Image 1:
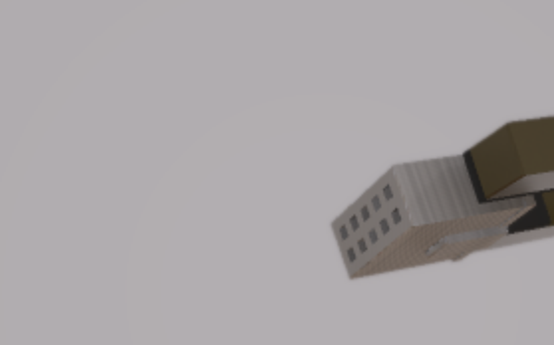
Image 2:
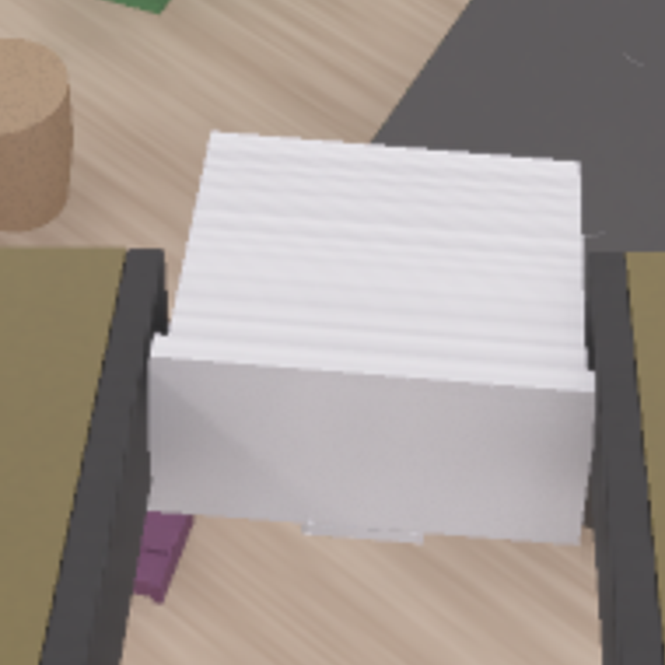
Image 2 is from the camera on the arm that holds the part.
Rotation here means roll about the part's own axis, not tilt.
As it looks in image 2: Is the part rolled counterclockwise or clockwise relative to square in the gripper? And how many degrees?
4° clockwise
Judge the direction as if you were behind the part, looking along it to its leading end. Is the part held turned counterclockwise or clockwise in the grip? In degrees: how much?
4° clockwise
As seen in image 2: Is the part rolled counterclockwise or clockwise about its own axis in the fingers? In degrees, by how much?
4° clockwise
